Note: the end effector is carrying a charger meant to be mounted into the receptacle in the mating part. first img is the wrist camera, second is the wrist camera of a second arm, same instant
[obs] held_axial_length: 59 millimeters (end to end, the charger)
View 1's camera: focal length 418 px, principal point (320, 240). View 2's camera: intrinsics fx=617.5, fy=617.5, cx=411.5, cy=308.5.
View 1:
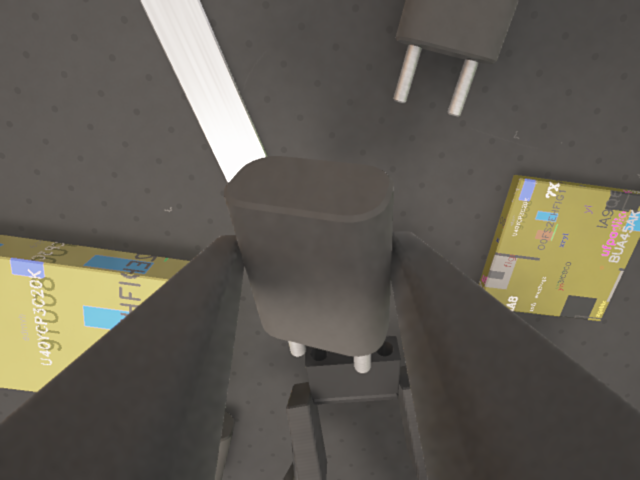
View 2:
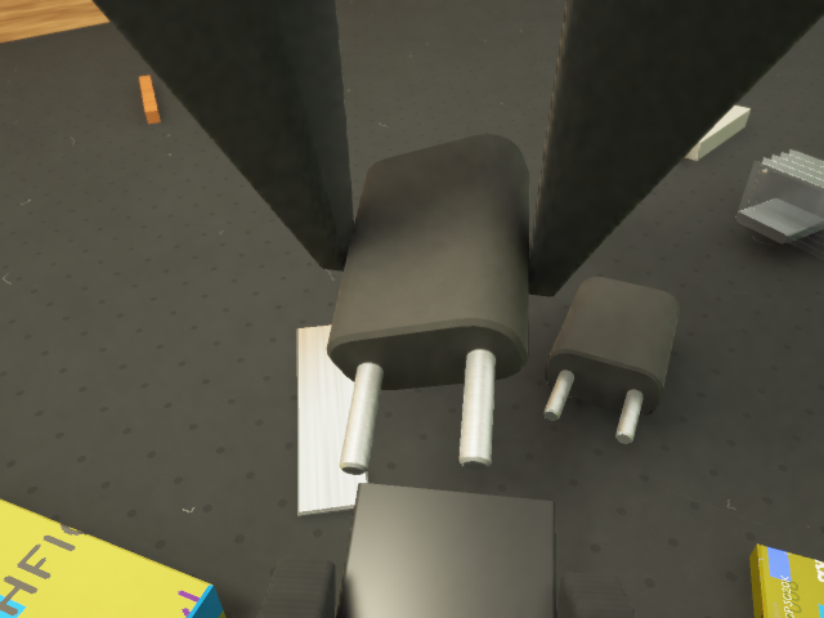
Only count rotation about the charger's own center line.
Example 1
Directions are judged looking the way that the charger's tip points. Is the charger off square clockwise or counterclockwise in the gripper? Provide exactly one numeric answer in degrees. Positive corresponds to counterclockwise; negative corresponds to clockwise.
-20

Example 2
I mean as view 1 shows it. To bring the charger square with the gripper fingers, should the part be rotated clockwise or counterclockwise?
counterclockwise

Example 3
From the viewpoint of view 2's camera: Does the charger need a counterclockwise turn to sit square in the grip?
no

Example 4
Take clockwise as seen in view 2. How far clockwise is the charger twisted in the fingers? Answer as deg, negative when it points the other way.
-20
